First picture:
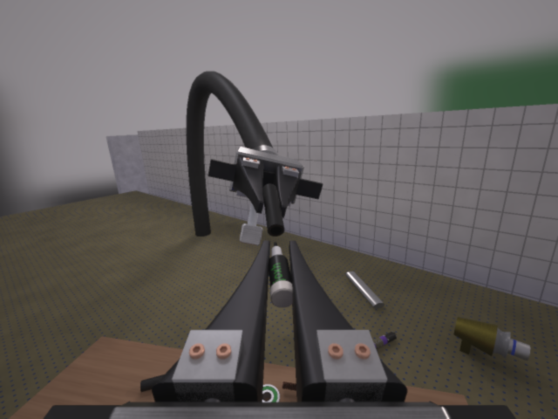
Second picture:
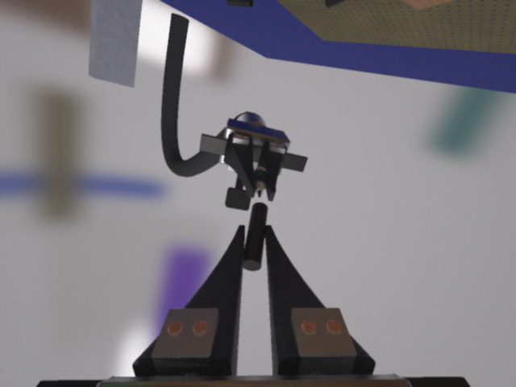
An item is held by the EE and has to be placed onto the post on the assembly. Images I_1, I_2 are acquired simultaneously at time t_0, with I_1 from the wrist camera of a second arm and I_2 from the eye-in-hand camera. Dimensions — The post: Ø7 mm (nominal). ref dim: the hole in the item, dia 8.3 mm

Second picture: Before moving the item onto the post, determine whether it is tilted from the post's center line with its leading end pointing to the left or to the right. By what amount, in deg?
Right, 5.3°
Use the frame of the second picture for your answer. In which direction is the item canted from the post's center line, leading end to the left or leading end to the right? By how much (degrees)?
Right, 5.3°
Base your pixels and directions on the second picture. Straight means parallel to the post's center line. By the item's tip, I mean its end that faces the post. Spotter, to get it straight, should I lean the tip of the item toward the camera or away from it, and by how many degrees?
Away from the camera, 14.5°
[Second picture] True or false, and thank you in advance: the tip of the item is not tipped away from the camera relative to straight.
True
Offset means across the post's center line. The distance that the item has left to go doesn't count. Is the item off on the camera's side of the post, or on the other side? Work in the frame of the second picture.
the other side
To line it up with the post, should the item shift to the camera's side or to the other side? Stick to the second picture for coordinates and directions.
the camera's side
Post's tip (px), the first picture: (275, 243)
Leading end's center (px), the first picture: (276, 230)
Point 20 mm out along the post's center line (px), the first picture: (273, 229)
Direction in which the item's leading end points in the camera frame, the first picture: [0.12, 0.62, -0.77]
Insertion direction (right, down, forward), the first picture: [0.09, 0.39, -0.91]
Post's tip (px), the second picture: (259, 196)
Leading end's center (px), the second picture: (260, 207)
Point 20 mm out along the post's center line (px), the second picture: (259, 209)
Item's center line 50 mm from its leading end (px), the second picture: (251, 265)
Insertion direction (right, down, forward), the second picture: [0.02, -0.45, 0.89]
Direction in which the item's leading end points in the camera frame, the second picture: [0.11, -0.65, 0.75]
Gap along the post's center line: 0.0110 m
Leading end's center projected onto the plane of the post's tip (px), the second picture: (260, 200)
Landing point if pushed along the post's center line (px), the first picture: (277, 238)
